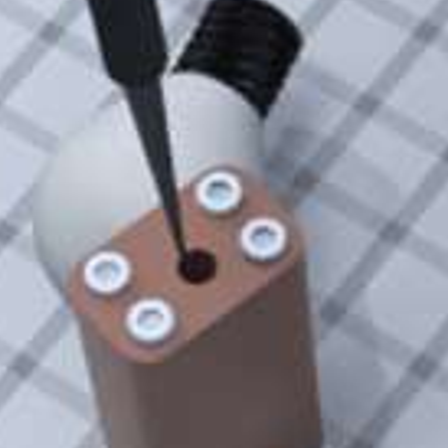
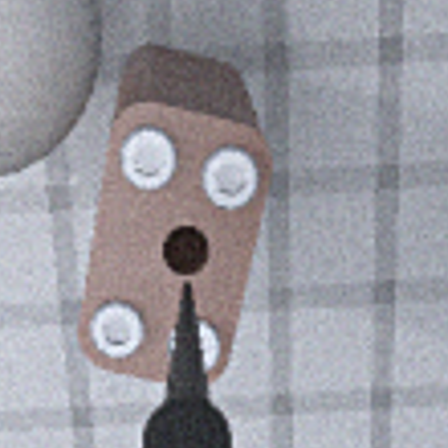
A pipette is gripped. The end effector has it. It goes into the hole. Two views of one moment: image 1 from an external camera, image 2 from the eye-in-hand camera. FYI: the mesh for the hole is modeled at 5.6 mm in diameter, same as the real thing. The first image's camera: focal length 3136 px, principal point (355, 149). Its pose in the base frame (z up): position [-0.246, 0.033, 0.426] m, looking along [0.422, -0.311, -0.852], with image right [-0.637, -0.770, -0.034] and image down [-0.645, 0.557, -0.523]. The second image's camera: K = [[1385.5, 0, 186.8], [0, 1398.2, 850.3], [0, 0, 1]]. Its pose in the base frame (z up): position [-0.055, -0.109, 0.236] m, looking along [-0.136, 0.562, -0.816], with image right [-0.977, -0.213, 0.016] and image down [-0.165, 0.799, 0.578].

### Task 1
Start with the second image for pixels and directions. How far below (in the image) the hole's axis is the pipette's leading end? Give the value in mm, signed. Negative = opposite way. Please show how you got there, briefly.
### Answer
Tip at (187, 285), hole at (186, 251)
Gap along the axis ≈ 6.7 mm
Pushed straight in, it lands at (186, 271)
Its miss has a component of 20.4 px down in the image
Scale that way ≈ 8.98 px/mm
Offset = 20.4 / 8.98 = 2.3 mm
Answer: +2.3

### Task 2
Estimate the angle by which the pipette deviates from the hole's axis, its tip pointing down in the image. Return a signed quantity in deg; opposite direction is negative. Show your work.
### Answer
Tip at (187, 285)
30 mm back along its center line: (187, 372)
If it were straight, that would be at (192, 362)
The difference has a component of 10.3 px down in the image
At about 10.43 px/mm, that's 10.3 / 10.43 = 1.0 mm
Its tail end leans asin(1.0 / 30) = 2° that way, so its tip points up in the image
Answer: -2
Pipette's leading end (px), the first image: (182, 254)
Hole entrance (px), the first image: (197, 266)
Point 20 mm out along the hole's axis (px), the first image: (185, 190)
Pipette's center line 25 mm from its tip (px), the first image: (159, 158)
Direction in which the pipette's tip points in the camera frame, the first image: [0.07, 0.51, 0.86]
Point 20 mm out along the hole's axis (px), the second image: (189, 294)
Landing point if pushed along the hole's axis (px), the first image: (186, 278)
